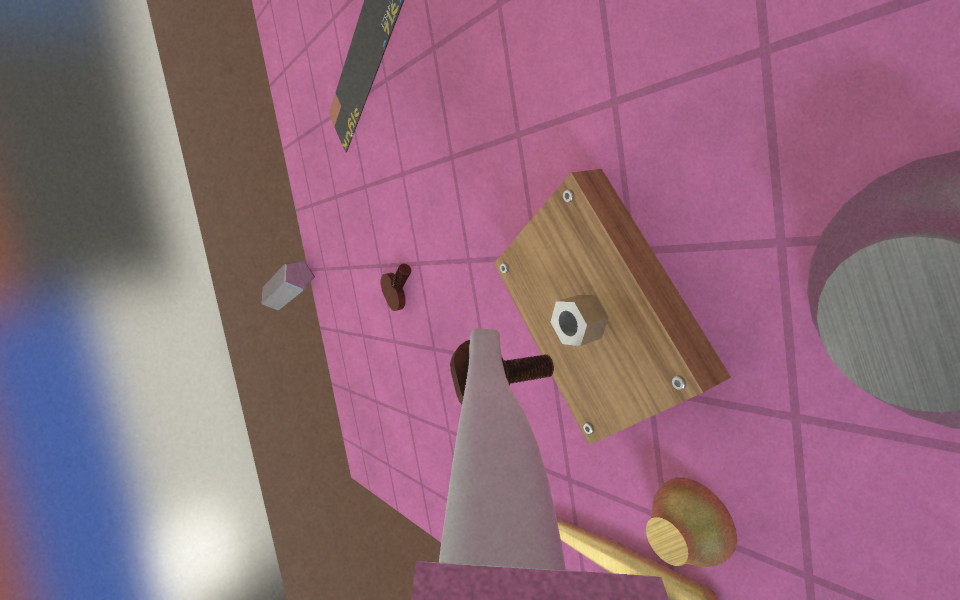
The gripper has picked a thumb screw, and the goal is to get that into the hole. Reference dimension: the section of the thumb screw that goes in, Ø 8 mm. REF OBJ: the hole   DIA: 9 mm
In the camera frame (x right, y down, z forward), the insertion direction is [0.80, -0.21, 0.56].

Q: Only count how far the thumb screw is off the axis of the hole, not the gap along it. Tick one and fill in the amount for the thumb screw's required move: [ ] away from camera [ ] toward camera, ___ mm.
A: Toward camera, 7.1 mm
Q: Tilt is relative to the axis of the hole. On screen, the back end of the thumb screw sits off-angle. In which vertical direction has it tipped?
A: Up
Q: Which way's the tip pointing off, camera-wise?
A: Toward the camera.
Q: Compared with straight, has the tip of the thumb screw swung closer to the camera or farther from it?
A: closer
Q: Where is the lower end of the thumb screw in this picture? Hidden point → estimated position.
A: (548, 365)
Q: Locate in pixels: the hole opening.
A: (568, 323)
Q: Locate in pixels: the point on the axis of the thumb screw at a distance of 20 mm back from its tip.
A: (494, 374)
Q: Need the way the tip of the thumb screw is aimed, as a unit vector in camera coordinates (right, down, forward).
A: [0.92, -0.09, 0.39]
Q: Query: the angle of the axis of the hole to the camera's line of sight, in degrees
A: 48
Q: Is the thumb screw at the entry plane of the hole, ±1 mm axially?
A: No
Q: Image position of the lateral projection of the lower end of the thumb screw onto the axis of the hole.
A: (549, 329)
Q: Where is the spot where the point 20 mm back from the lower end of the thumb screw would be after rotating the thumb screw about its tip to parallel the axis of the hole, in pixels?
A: (502, 383)
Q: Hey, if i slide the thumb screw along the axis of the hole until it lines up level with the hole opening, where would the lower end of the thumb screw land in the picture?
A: (566, 358)
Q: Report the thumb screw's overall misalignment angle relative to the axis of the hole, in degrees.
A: 14
